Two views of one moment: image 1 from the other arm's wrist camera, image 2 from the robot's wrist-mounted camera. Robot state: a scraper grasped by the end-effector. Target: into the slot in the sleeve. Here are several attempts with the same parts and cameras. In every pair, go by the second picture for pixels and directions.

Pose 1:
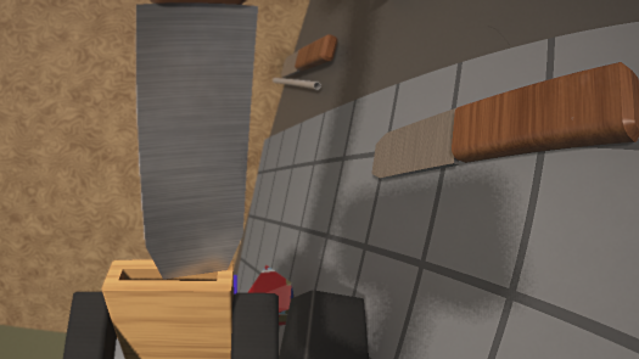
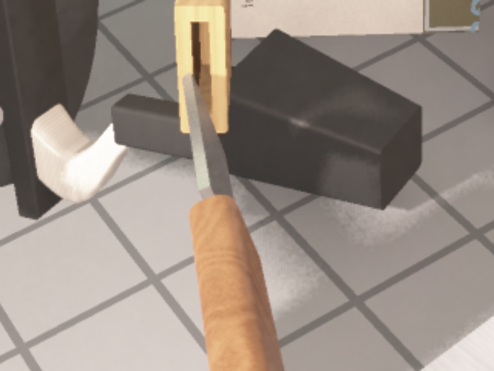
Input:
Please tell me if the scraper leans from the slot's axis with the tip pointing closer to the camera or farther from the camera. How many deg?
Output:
Closer, 1°
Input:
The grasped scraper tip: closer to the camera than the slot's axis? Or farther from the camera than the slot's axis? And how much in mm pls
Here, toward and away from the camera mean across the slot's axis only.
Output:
Farther, 5.8 mm
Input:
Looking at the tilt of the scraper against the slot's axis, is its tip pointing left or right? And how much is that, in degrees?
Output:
Left, 7°
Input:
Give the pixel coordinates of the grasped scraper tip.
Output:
(200, 100)
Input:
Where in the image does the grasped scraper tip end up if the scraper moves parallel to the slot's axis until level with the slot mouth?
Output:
(201, 98)

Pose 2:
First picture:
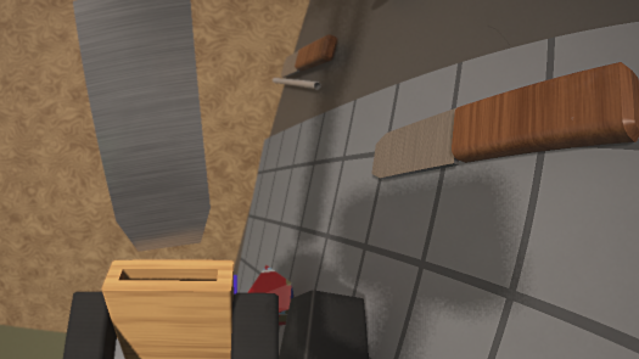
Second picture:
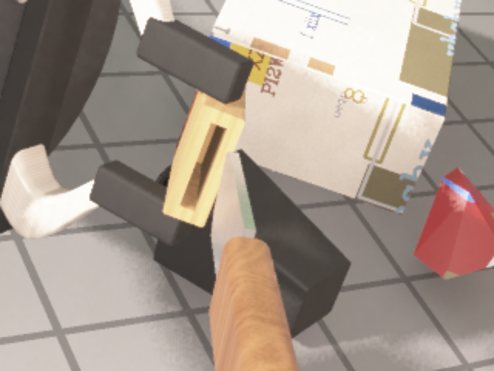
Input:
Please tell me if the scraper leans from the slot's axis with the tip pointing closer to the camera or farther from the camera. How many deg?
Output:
Farther, 3°
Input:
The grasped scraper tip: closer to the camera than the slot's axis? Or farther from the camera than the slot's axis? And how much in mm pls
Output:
Farther, 1.1 mm
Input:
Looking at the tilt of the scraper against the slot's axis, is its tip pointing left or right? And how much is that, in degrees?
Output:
Left, 5°
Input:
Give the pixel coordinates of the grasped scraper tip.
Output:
(222, 182)
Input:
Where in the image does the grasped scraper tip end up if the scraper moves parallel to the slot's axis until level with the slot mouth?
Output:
(222, 175)

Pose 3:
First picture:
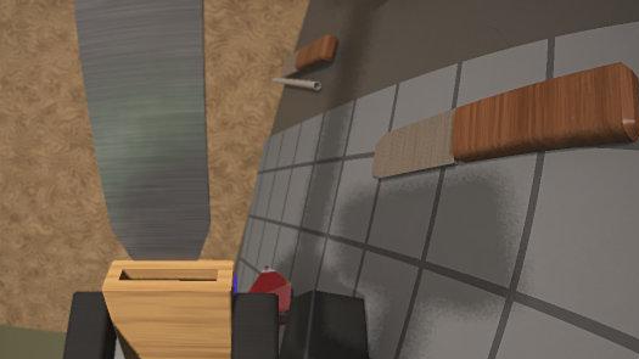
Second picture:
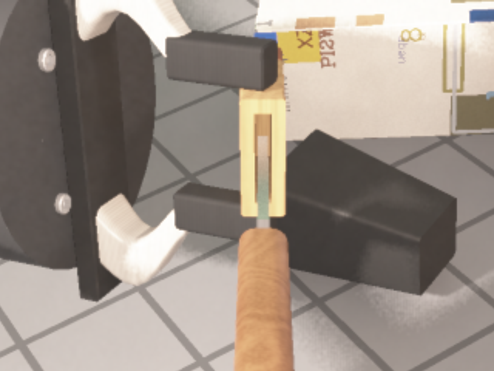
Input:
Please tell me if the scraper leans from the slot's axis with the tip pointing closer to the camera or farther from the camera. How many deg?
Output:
0°
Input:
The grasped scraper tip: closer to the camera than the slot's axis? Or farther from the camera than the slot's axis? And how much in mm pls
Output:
0.0 mm
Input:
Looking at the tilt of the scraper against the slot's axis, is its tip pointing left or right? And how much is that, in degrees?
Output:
0°
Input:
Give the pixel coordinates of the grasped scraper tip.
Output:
(262, 166)
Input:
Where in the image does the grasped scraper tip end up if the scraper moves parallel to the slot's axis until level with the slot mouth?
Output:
(262, 159)

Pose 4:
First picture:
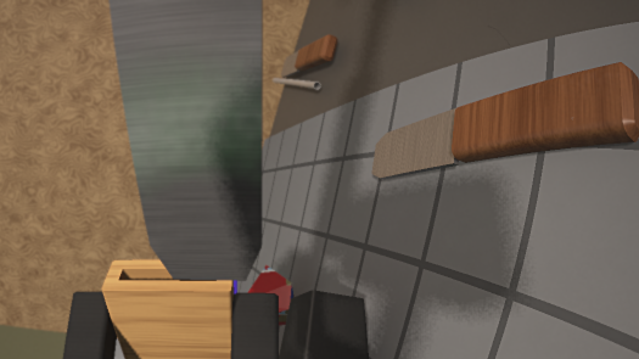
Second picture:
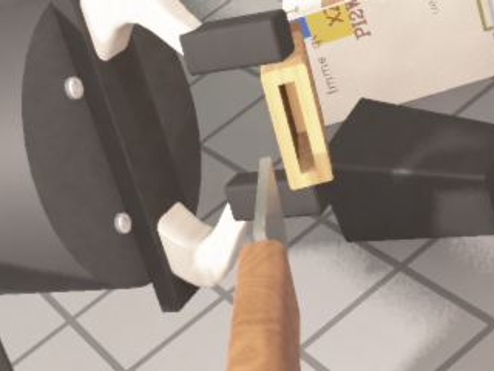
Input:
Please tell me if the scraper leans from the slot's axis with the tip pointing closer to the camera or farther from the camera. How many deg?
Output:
Farther, 2°
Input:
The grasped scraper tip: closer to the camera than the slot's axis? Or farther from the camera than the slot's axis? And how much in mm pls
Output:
Farther, 11.1 mm
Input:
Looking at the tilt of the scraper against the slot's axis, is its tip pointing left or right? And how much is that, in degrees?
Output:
Right, 1°
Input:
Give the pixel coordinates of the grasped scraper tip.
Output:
(274, 187)
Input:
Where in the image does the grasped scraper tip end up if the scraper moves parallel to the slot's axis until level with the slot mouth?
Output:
(274, 178)
